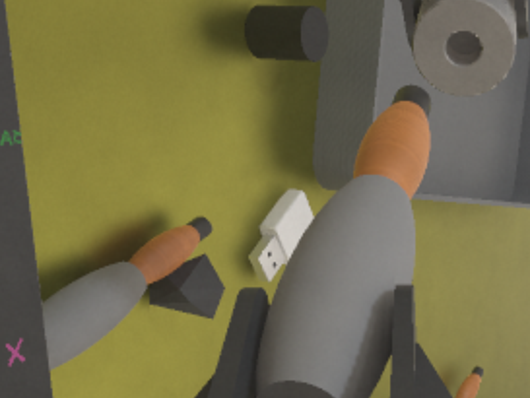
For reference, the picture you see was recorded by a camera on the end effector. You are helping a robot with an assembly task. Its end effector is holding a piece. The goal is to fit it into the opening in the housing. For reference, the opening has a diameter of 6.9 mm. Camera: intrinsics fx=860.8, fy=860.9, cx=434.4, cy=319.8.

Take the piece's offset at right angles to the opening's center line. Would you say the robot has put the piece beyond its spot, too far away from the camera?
Yes
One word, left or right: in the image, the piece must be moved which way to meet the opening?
right
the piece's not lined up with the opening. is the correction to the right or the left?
to the right
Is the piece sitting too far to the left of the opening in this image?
Yes
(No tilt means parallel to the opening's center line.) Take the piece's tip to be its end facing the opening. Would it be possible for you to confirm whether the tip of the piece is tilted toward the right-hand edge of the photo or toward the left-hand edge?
It is tilted toward the right-hand edge.
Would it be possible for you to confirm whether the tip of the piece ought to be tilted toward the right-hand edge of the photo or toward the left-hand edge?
It ought to be tilted toward the left-hand edge.
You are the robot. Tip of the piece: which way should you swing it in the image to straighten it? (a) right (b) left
b
